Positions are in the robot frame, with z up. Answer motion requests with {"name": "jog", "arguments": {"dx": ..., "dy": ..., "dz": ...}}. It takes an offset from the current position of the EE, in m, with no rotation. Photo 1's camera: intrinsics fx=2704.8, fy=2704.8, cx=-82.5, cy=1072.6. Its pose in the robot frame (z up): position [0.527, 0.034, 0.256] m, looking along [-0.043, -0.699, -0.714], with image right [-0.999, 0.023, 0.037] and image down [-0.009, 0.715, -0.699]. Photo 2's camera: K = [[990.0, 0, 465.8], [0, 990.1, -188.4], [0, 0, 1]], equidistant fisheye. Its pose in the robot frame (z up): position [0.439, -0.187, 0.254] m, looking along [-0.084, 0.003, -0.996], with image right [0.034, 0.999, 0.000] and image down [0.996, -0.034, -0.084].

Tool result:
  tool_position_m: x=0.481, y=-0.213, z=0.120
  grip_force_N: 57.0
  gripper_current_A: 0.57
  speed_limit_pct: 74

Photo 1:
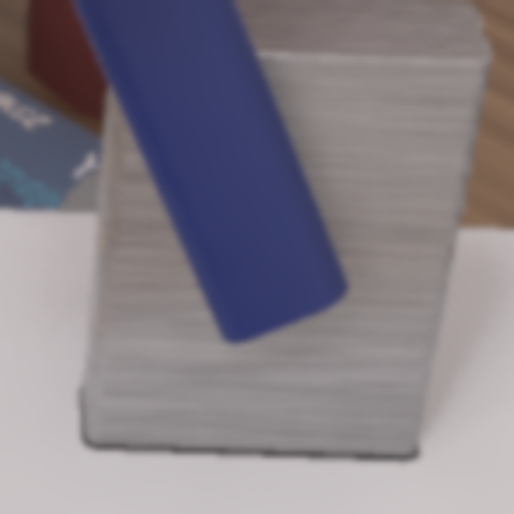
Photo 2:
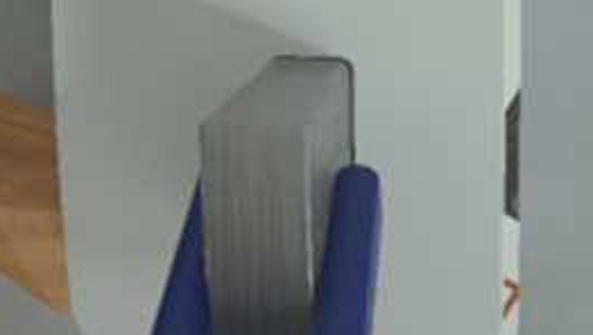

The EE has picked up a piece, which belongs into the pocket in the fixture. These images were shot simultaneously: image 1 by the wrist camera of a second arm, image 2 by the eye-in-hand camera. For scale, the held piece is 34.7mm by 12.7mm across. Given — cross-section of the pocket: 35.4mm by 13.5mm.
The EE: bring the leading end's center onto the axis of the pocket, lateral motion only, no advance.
{"name": "jog", "arguments": {"dx": 0.000, "dy": 0.000, "dz": 0.000}}

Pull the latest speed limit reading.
74%
